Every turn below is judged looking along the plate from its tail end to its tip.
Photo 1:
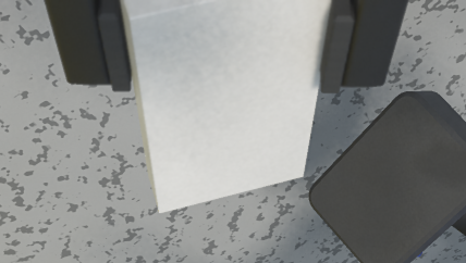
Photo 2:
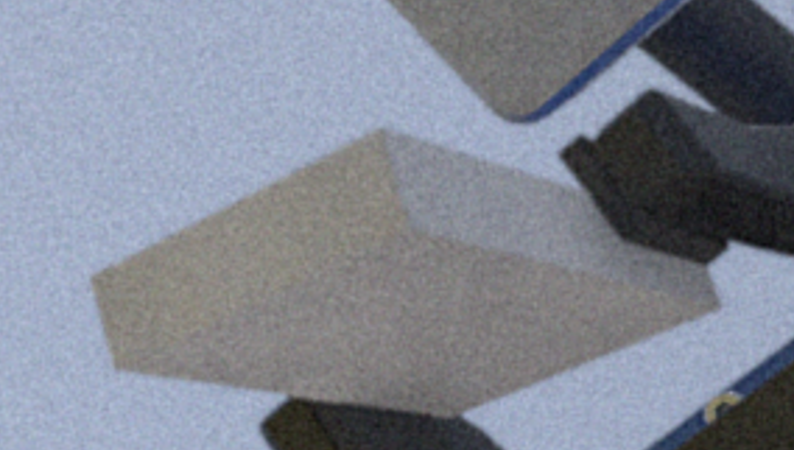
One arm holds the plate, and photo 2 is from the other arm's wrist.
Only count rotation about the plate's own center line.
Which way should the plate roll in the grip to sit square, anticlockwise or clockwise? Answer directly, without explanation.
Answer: Clockwise
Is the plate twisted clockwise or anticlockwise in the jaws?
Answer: Anticlockwise
